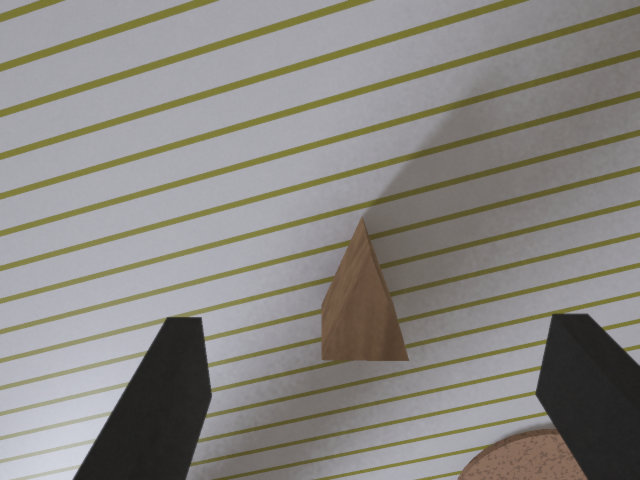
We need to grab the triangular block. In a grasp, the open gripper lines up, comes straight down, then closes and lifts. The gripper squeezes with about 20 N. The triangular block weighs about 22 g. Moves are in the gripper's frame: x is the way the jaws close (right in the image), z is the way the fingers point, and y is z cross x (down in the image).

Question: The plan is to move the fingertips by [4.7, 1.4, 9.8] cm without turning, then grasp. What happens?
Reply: A finger hits the triangular block on the way in.

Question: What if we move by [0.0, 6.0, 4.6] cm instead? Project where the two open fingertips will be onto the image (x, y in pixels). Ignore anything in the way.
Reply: [256, 415] and [453, 414]

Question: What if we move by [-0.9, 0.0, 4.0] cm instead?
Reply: [208, 270] and [448, 268]

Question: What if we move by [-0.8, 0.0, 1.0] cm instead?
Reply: [181, 329] and [485, 326]

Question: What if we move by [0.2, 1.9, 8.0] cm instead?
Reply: [267, 268] and [447, 266]

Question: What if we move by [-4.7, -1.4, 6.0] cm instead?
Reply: [100, 204] and [316, 202]

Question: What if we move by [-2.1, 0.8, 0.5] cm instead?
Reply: [124, 372] and [433, 370]

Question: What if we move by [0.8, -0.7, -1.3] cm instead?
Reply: [230, 366] and [627, 363]
